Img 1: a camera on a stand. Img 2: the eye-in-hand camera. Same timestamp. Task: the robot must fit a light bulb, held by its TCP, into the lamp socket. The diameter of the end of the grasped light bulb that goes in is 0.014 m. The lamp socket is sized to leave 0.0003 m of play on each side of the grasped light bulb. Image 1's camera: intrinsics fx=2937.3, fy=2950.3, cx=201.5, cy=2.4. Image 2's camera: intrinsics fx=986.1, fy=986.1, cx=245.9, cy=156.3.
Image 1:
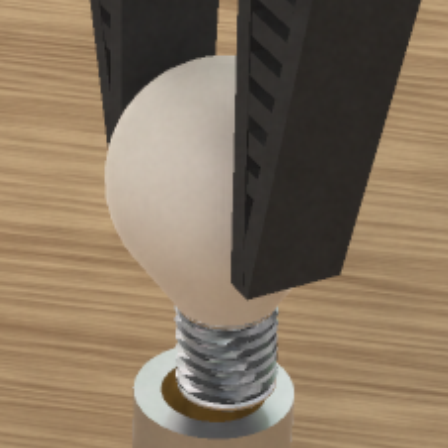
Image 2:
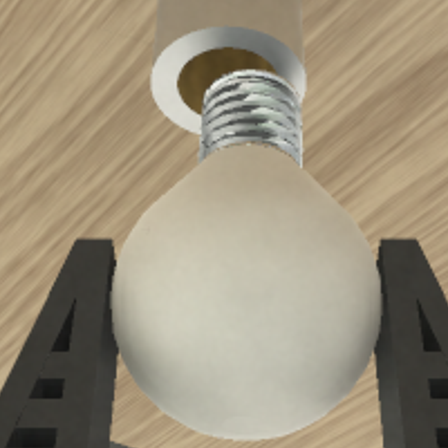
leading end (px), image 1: (226, 383)
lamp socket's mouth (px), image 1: (214, 389)
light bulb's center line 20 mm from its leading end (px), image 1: (226, 258)
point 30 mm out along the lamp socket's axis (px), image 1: (222, 203)
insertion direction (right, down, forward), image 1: [-0.03, 0.88, 0.48]
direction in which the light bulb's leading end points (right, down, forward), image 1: [0.00, 0.88, 0.47]
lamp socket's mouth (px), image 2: (228, 85)
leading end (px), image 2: (252, 102)
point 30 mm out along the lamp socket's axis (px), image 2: (225, 257)
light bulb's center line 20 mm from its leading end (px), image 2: (248, 217)
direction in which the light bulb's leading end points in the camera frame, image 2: [0.02, -0.76, 0.65]
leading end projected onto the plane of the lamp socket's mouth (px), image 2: (252, 85)
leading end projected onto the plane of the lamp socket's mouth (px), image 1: (225, 403)
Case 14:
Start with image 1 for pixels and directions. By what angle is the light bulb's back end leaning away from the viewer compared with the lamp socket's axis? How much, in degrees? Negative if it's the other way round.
0
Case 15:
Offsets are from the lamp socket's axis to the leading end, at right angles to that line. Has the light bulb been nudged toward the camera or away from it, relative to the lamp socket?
Toward it
